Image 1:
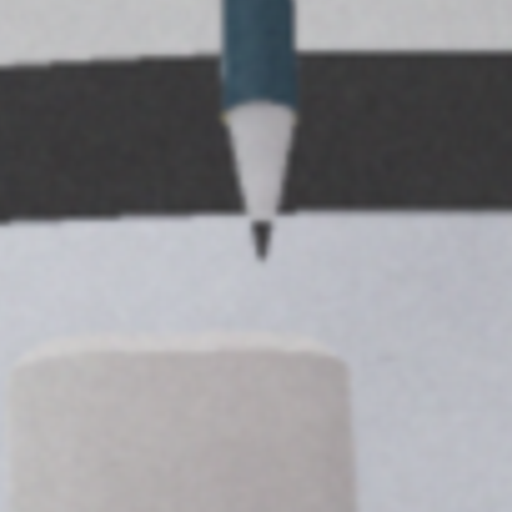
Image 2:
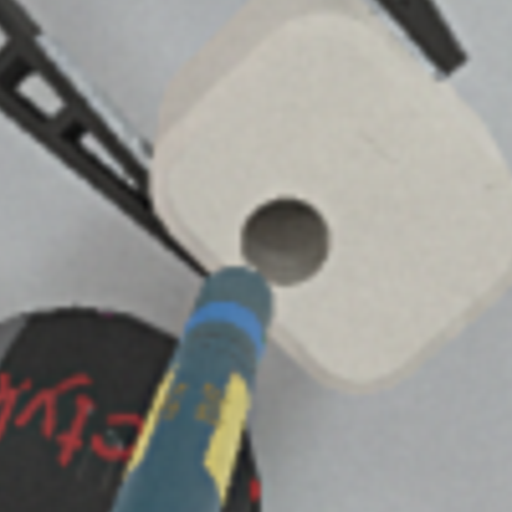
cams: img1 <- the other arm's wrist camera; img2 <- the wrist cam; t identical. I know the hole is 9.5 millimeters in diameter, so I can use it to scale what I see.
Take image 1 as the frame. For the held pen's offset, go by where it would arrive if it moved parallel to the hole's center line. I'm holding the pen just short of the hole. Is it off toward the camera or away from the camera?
It's off toward the camera.
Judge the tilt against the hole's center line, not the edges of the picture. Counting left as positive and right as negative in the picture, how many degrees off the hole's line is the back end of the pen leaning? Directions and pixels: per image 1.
-4°
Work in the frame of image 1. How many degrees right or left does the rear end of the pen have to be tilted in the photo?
4° left.
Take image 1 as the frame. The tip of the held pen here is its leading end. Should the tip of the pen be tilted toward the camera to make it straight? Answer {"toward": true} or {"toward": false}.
{"toward": true}
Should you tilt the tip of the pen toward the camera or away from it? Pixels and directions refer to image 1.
toward
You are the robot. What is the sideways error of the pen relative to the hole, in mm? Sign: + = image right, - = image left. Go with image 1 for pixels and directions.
+3.3 mm
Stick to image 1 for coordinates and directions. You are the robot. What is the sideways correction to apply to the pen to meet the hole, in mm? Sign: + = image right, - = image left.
-3.3 mm
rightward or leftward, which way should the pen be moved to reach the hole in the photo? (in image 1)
leftward
